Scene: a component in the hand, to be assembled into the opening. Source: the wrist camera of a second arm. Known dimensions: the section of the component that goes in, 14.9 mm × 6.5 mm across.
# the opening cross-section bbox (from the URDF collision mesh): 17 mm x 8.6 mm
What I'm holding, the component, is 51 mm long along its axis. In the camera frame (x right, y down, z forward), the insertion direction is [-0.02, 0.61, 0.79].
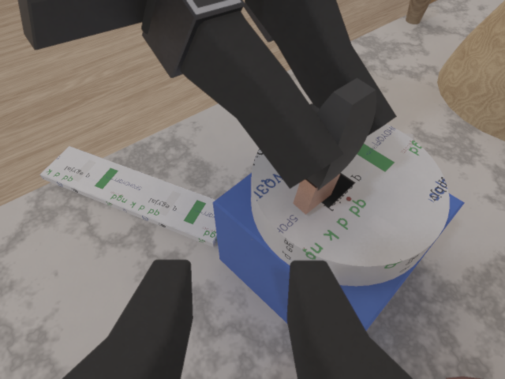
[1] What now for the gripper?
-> Tilt the component's back end 5 degrees left, pivoting on its bottom. Turn it 2 degrees counterclockwise, as seen from its back end. Move the component 6.7 mm right and 9.8 mm to the far side. Then slide it straight in.
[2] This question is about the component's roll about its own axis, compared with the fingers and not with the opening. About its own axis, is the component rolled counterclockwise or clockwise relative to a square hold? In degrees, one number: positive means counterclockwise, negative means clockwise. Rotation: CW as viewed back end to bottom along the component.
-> 0
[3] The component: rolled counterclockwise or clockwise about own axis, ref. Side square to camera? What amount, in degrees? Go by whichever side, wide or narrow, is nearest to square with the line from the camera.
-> Clockwise, 24 degrees
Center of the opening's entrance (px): (333, 188)
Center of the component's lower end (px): (311, 199)
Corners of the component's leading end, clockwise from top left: (293, 204), (317, 185), (329, 195), (305, 214)
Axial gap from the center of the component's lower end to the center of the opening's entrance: 1.9 mm
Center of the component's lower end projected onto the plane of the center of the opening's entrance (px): (311, 202)
